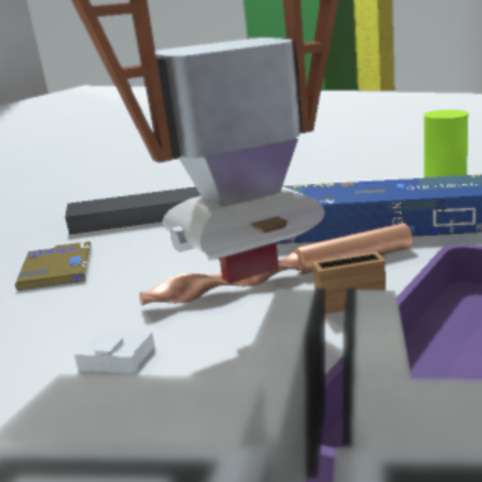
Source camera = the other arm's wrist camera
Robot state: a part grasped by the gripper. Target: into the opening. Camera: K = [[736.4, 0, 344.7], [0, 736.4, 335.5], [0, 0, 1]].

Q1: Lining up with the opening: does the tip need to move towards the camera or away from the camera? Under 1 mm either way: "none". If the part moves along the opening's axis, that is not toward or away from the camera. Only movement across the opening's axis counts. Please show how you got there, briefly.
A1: Tip at (251, 274), opening at (348, 261)
Gap along the axis ≈ 1.0 mm
Pushed straight in, it lands at (251, 277)
Its miss has a component of 7.9 px towards the camera
Scale that way ≈ 1.28 px/mm
Offset = 7.9 / 1.28 = 6.2 mm
Final answer: away
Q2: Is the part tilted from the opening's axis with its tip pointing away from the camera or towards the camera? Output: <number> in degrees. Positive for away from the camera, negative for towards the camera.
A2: 0
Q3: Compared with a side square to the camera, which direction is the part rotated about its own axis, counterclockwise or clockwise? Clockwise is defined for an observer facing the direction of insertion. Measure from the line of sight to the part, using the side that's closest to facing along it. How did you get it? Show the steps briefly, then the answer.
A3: Across its tip, its midline runs from (226, 281) to (274, 267)
Square to the camera, that would run from (223, 277) to (278, 271)
So it's rolled about 26° counterclockwise
Final answer: counterclockwise
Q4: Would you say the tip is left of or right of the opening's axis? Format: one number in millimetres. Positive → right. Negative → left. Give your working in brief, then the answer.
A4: Tip at (251, 274), opening at (348, 261)
Gap along the axis ≈ 1.0 mm
Pushed straight in, it lands at (251, 277)
Its miss has a component of 98.2 px left
Scale that way ≈ 3.43 px/mm
Offset = 98.2 / 3.43 = 28.6 mm
Final answer: -28.6
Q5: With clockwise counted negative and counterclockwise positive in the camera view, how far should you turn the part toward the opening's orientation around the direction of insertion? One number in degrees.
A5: -19°
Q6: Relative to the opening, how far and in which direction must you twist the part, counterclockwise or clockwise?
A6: Twist it 19° clockwise.
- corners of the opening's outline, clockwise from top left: (317, 262), (373, 253), (379, 259), (322, 269)
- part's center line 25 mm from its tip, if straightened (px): (240, 189)
